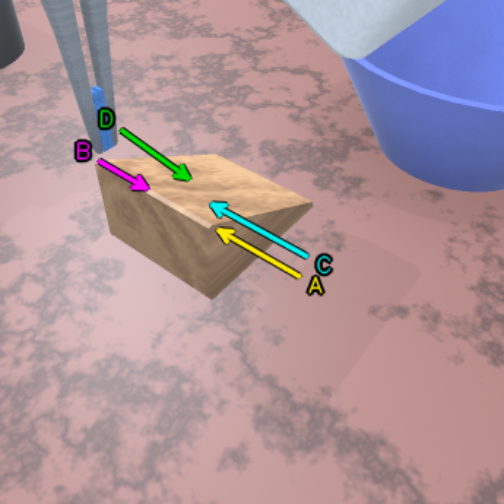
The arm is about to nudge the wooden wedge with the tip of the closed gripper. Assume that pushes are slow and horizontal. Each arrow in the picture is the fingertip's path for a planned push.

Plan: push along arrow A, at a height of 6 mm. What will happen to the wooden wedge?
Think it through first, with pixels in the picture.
The push goes from (298, 276) to (219, 230).
In the picture, it goes mostly left.
The center of mass is at (197, 209). Projected to the push's height, it's at (198, 220).
The push's line passes through the center of mass.
Pushing left, through the center of mass, slides it with almost no turn.
Answer: It slides along with almost no turn.
